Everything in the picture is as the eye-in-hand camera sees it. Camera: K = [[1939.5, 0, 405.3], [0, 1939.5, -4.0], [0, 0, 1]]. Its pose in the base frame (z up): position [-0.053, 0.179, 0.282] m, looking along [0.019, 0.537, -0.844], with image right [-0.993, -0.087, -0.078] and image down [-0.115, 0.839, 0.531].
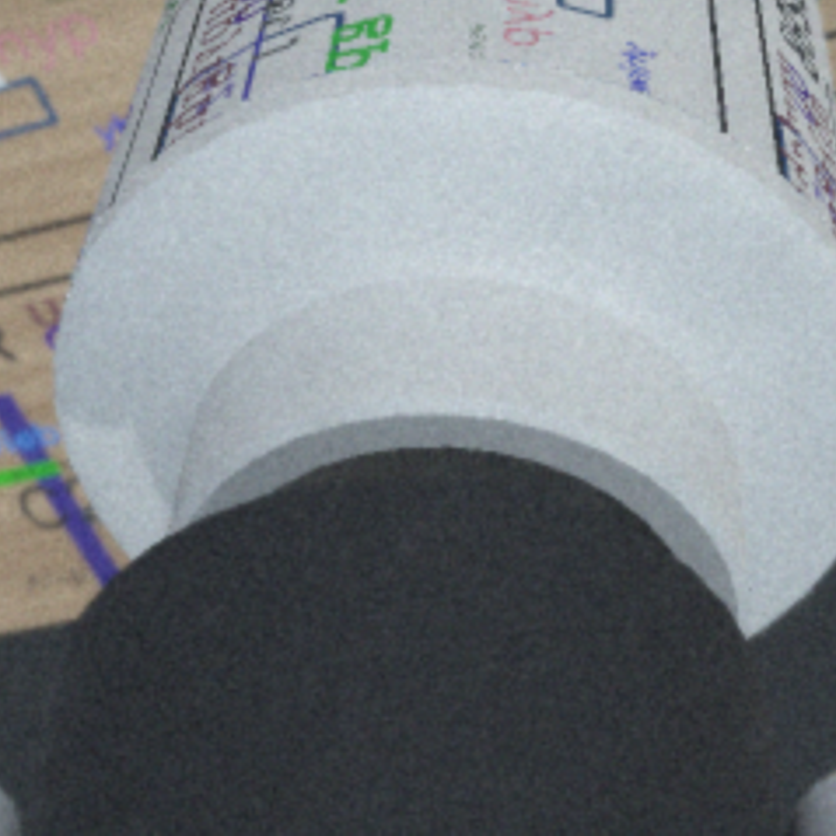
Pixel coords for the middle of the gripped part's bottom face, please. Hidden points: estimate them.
(406, 725)
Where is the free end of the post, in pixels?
(450, 623)
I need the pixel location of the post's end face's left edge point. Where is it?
(168, 596)
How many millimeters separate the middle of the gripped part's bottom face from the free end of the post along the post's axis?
7 mm
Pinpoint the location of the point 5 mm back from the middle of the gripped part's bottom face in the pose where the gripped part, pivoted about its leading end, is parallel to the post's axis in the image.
(399, 794)
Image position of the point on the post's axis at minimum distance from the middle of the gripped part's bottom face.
(444, 715)
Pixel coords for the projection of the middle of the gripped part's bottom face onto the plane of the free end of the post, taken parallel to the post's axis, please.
(414, 633)
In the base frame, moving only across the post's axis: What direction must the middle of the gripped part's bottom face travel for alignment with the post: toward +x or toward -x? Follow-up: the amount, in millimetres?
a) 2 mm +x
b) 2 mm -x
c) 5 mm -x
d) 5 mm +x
b
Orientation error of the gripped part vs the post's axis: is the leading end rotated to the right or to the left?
Left
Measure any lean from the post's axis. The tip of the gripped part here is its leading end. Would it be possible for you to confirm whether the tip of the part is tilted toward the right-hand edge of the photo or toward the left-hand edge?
It is tilted toward the left-hand edge.
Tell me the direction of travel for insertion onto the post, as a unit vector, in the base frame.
[0.00, 0.00, -1.00]
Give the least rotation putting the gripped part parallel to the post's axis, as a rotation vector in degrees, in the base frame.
[0, 4, 0]
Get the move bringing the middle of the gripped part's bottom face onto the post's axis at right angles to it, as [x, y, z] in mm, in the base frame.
[-2.3, -1.4, 0.0]
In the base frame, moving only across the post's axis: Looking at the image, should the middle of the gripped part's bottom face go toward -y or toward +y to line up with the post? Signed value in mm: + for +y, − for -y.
-1
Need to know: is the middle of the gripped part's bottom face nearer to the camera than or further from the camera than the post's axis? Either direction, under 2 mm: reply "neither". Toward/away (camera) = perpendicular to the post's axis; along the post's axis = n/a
neither
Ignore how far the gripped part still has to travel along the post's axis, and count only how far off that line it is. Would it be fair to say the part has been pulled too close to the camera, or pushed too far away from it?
pushed
